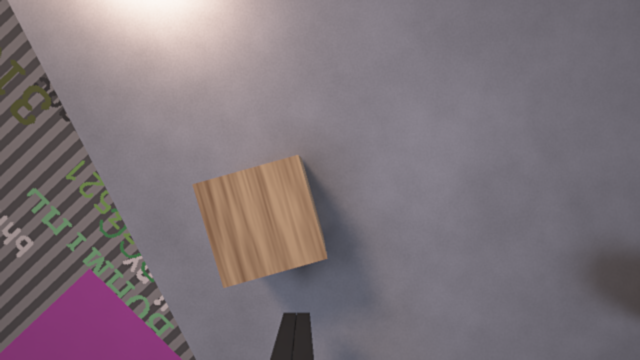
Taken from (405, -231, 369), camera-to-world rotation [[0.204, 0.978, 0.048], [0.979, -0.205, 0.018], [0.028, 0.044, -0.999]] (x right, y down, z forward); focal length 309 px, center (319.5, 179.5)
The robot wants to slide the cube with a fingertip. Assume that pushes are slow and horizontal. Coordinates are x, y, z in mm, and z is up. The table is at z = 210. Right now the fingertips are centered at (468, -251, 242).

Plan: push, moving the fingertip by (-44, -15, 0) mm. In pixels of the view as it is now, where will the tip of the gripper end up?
(237, 229)

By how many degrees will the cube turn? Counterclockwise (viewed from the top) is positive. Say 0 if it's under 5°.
-32

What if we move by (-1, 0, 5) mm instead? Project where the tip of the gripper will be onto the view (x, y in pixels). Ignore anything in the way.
(295, 327)
